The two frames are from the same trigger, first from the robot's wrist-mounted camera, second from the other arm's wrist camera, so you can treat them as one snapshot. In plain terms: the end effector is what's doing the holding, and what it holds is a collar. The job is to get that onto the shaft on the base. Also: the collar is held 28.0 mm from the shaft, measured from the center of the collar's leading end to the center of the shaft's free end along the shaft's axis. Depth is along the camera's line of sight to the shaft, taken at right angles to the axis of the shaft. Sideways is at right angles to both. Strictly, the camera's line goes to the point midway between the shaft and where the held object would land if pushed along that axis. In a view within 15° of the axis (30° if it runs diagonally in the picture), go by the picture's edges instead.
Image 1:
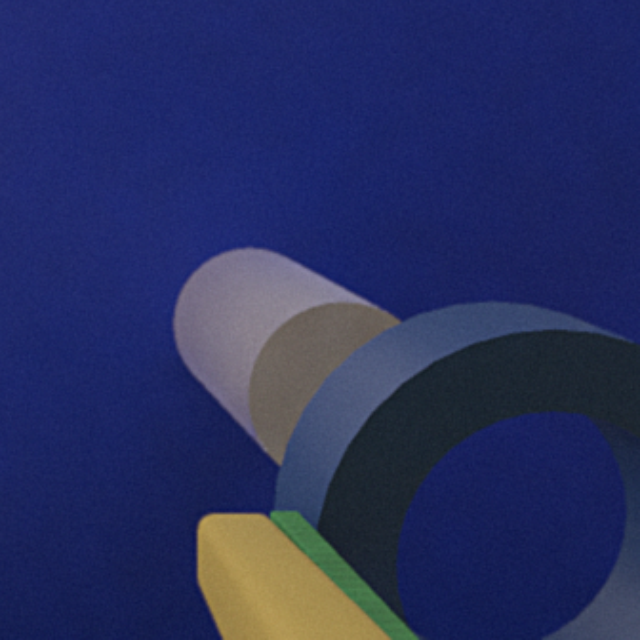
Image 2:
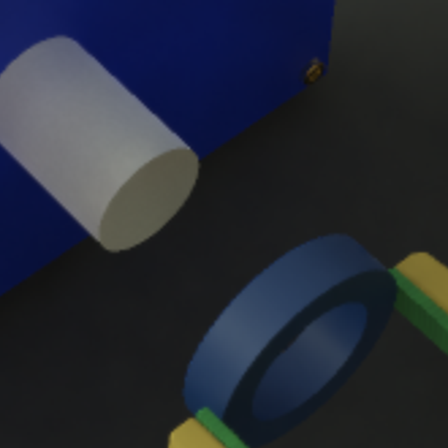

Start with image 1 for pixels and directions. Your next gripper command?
It's lined up and straight, so guide it straight on.
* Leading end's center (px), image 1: (487, 514)
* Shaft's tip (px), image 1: (341, 395)
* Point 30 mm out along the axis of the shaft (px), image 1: (509, 524)
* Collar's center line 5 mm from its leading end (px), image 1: (525, 544)
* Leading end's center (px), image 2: (272, 324)
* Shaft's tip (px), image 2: (149, 200)
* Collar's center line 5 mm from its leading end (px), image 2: (295, 347)
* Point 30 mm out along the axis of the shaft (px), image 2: (284, 330)
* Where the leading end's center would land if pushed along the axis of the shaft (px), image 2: (145, 202)
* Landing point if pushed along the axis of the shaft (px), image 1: (335, 395)
